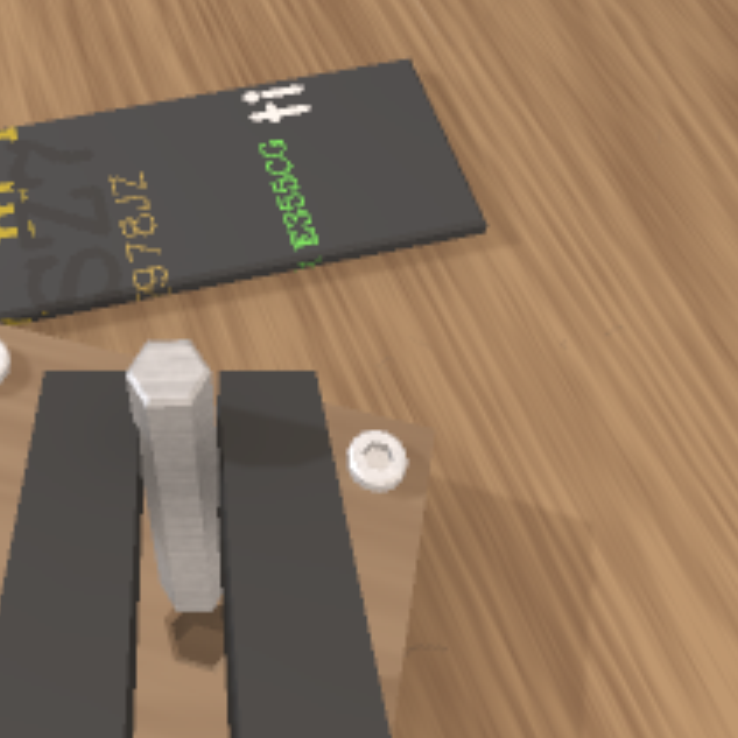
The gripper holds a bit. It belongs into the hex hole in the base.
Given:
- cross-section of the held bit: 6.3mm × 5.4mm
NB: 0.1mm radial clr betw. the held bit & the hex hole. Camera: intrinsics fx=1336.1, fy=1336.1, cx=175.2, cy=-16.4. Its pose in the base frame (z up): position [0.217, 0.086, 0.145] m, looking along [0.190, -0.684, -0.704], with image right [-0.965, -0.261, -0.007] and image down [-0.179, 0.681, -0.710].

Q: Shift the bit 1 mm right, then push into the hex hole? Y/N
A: No. Tilt the bit's upper end 3° right and 2° towards the camera, pivoting on its bottom. Roll it 15° clockwise, as seen from its upper end. Then make that move, and slide it straight in.

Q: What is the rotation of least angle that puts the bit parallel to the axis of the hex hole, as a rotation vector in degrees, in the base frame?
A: [-2, -4, 0]

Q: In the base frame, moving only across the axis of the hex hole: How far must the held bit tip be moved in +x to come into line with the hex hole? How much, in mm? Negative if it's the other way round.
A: -1

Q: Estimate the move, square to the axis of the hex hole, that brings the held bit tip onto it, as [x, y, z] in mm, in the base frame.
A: [-1.0, 0.0, 0.0]
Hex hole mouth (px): (204, 629)
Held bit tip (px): (194, 583)
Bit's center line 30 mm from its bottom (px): (172, 409)
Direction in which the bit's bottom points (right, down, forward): [0.06, 0.74, 0.67]
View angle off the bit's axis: 24°
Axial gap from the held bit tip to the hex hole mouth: 11 mm
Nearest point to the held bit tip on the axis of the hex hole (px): (204, 585)
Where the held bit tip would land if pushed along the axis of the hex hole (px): (194, 627)
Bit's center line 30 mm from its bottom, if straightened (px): (195, 425)
